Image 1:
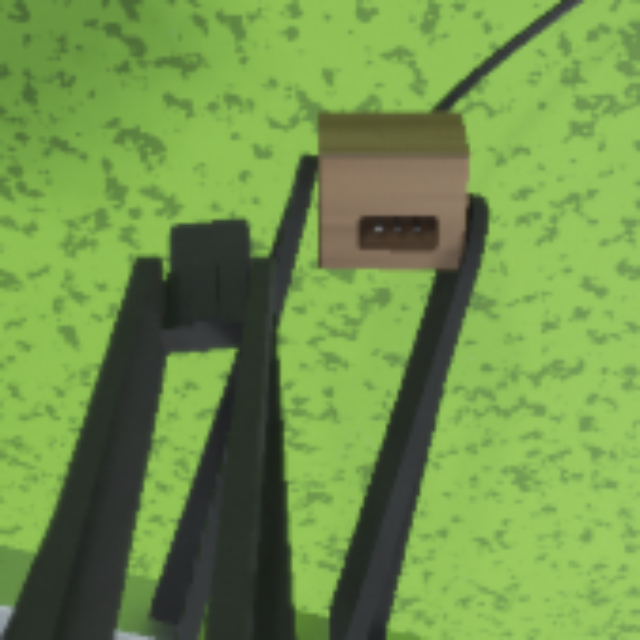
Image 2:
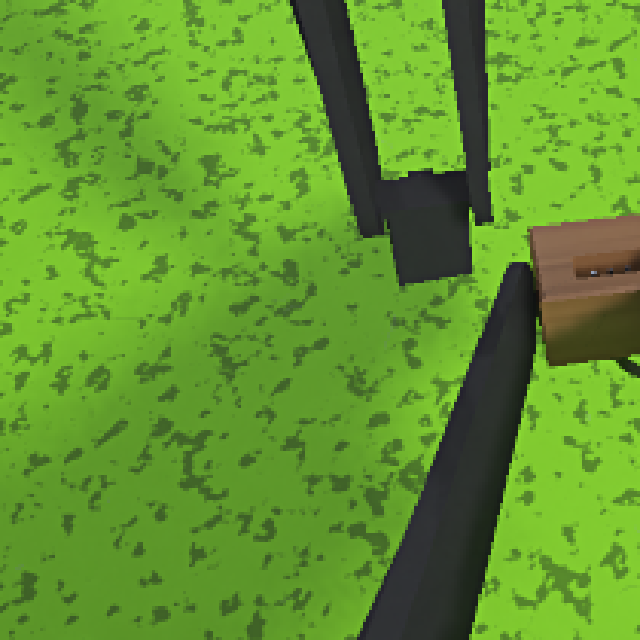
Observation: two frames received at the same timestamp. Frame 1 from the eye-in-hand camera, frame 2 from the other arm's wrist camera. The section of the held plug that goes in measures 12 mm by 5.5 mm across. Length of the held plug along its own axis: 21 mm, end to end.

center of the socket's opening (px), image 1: [398, 233]
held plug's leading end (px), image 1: [210, 231]
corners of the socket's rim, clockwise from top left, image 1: [358, 216], [440, 216], [438, 251], [357, 250]
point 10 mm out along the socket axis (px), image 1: [401, 266]
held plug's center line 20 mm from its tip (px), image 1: [209, 333]
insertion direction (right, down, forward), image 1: [0.03, -0.54, 0.84]
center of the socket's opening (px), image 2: [610, 263]
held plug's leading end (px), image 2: [433, 267]
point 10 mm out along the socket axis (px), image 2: [608, 216]
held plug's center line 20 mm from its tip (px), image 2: [424, 193]
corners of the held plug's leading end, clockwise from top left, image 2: [393, 259], [467, 247], [473, 274], [399, 287]
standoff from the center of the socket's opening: 2.5 mm
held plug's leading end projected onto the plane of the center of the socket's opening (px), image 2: [436, 278]
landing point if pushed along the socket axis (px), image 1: [212, 224]
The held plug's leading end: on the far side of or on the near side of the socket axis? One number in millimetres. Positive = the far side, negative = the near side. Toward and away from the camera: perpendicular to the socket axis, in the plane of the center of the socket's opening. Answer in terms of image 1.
-0.3
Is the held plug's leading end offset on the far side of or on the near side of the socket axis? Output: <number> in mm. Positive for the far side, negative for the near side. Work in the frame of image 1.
-0.3
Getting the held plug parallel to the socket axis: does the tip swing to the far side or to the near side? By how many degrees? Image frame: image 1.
far side, 18°
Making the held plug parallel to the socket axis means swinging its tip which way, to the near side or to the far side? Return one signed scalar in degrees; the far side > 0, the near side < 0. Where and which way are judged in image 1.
18
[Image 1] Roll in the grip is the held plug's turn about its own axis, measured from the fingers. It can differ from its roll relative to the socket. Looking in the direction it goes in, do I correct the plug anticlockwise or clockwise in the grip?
clockwise
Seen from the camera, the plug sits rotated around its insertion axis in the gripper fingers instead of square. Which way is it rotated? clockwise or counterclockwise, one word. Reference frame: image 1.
counterclockwise
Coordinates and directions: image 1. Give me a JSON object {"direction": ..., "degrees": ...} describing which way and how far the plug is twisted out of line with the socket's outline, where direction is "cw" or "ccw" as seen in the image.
{"direction": "ccw", "degrees": 6}
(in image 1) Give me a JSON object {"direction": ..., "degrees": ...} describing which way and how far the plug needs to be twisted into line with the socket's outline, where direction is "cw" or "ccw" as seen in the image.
{"direction": "cw", "degrees": 6}
